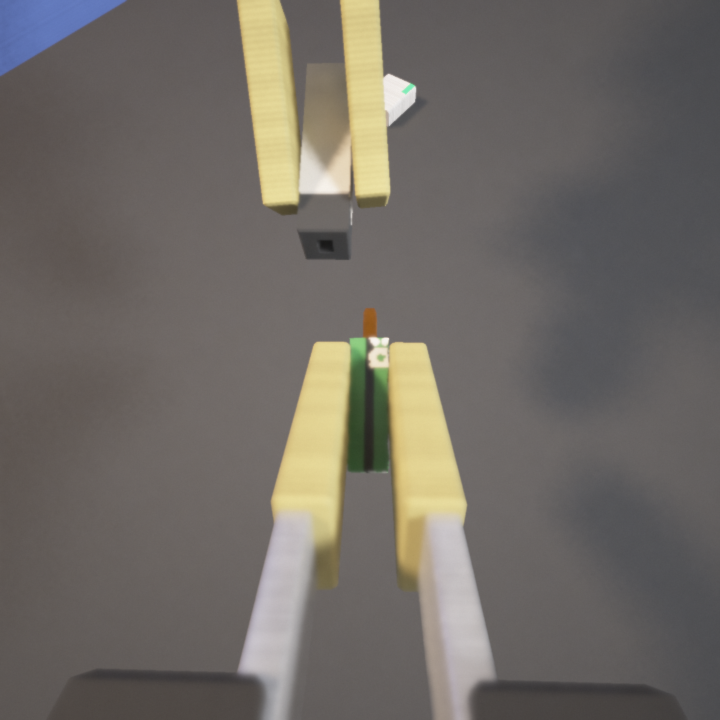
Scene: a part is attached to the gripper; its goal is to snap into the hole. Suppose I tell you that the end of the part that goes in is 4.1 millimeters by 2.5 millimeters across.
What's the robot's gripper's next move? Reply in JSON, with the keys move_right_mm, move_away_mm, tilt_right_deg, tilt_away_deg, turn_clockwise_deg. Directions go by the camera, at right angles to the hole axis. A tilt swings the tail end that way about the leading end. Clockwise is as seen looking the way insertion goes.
{"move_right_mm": -9.3, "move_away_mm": -0.9, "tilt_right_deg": 0, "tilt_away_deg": 3, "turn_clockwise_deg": 3}
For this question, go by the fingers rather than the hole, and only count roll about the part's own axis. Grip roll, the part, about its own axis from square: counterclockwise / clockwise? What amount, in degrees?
3° counterclockwise
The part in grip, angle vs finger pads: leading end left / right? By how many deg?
0°
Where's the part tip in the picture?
x=370, y=310
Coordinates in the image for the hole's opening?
x=325, y=246
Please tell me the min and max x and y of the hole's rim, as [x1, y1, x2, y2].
[316, 240, 334, 252]
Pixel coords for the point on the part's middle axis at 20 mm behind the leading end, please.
x=369, y=410
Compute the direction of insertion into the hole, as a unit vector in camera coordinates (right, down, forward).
[0.02, -0.97, 0.25]
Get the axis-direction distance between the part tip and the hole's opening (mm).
13
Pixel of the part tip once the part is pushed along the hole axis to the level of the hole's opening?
x=371, y=250
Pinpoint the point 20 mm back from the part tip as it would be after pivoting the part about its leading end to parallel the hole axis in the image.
x=369, y=411
